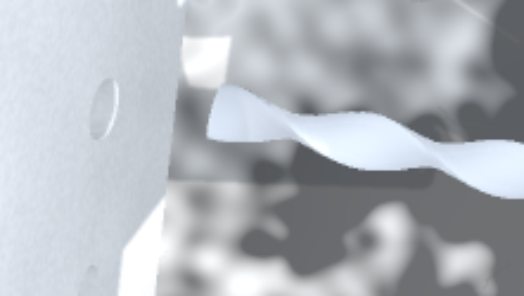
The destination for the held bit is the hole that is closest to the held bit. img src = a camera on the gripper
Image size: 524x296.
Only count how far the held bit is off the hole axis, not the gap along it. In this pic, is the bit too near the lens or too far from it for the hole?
Too far
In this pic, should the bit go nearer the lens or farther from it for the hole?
Nearer
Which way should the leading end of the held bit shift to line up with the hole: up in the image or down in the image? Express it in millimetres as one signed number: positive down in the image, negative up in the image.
2
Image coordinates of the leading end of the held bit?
[215, 110]
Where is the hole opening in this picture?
[104, 109]
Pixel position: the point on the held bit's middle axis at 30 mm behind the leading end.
[469, 161]
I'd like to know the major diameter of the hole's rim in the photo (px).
62 px
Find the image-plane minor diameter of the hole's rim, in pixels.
24 px
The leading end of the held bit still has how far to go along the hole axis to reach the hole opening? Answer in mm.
11 mm
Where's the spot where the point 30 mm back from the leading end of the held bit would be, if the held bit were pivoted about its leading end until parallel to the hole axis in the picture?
[470, 160]
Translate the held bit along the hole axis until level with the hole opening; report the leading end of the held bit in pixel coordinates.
[122, 92]
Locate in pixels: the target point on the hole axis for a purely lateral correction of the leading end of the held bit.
[199, 128]
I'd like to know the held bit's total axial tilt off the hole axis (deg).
1 deg
